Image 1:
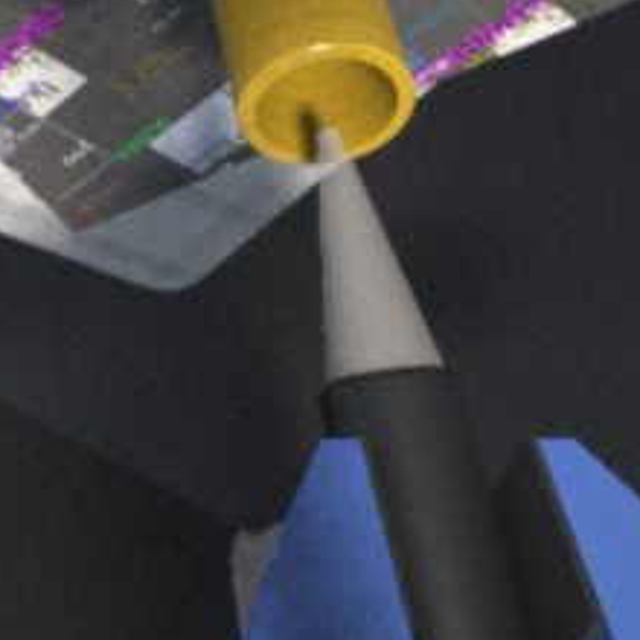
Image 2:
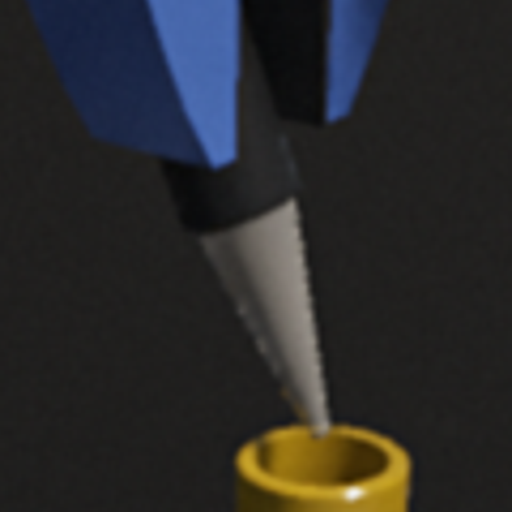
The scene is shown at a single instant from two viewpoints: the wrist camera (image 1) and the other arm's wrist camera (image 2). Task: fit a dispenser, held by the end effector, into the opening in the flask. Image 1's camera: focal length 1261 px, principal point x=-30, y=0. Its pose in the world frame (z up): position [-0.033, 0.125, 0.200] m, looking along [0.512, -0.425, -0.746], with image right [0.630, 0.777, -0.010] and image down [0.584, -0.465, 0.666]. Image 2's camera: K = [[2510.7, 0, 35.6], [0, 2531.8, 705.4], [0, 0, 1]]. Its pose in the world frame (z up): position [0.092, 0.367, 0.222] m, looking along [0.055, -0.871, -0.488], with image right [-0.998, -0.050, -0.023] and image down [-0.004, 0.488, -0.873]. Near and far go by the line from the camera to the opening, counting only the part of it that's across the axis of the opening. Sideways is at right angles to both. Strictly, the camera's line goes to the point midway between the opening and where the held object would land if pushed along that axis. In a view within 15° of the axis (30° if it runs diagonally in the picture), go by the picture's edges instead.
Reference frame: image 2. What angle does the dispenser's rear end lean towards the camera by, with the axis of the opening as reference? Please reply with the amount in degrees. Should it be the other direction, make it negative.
-8
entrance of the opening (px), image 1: x=326, y=108
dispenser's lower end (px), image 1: x=328, y=131
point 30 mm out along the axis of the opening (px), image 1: x=387, y=333
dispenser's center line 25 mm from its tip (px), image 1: x=379, y=354
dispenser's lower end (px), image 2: x=319, y=434
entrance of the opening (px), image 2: x=322, y=459
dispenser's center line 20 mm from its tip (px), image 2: x=264, y=276
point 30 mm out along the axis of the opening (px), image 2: x=331, y=214
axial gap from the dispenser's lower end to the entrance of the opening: 2.9 mm
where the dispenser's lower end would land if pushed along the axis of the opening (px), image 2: x=318, y=456
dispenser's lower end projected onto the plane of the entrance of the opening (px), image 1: x=323, y=113
